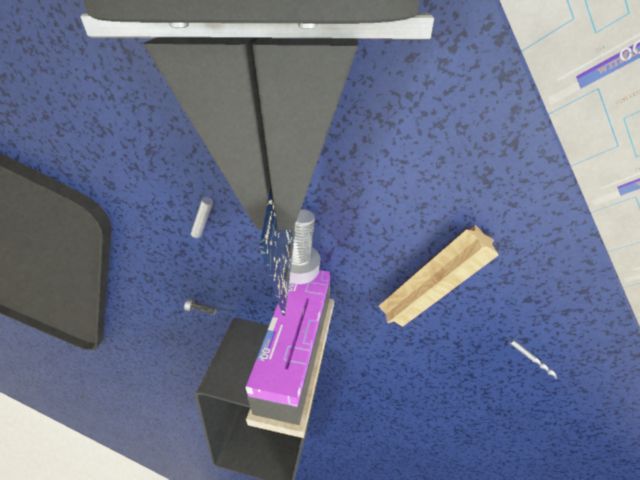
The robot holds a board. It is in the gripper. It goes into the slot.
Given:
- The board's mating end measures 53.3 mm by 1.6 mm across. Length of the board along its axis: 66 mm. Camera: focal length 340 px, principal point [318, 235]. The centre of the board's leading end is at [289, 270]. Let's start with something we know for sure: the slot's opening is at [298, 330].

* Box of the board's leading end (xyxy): [282, 232, 295, 314]
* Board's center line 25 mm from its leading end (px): [284, 246]
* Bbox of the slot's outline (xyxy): [284, 298, 309, 369]
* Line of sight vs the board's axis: 30°
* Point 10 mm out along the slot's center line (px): [297, 320]
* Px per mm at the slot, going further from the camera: 1.3
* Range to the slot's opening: 22.4 cm
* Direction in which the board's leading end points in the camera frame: [0.04, 0.57, 0.82]
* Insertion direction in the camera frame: [0.00, 0.78, 0.63]
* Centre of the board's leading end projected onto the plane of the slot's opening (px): [293, 322]
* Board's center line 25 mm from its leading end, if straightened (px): [286, 235]
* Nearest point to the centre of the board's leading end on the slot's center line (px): [294, 278]
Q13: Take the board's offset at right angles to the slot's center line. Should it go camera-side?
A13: Yes.
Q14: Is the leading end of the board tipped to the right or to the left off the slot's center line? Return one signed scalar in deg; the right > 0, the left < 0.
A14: 4
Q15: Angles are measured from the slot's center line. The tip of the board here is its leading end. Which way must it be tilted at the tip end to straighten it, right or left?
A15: left
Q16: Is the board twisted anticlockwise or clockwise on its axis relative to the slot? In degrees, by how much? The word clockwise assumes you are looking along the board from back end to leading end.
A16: Anticlockwise, 8°
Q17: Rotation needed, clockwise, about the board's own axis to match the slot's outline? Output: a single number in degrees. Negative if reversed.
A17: 8
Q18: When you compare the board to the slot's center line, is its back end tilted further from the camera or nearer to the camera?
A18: Nearer
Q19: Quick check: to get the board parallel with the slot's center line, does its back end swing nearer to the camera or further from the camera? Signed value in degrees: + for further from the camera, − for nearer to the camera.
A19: 16
